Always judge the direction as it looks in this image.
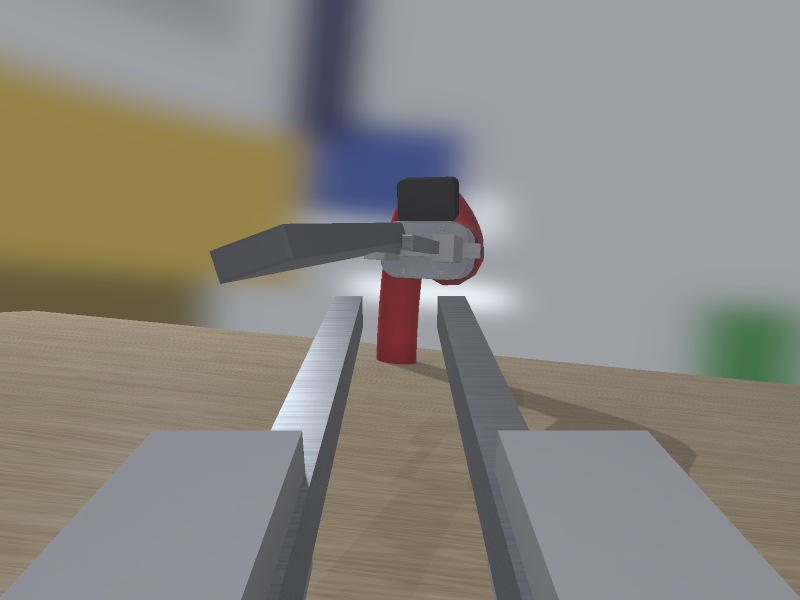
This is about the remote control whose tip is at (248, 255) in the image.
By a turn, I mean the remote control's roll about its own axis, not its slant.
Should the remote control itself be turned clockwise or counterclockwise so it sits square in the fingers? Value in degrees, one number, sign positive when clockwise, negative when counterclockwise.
18

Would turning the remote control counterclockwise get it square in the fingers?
No
